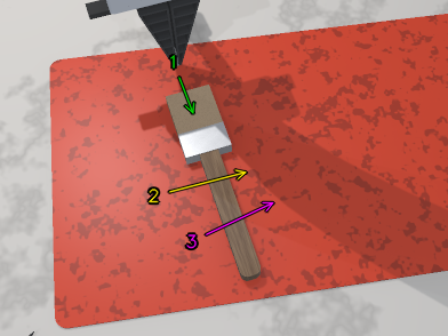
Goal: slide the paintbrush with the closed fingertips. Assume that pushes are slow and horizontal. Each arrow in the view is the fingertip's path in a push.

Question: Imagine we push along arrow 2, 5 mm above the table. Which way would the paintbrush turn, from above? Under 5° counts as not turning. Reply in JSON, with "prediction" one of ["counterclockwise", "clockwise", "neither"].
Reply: {"prediction": "counterclockwise"}
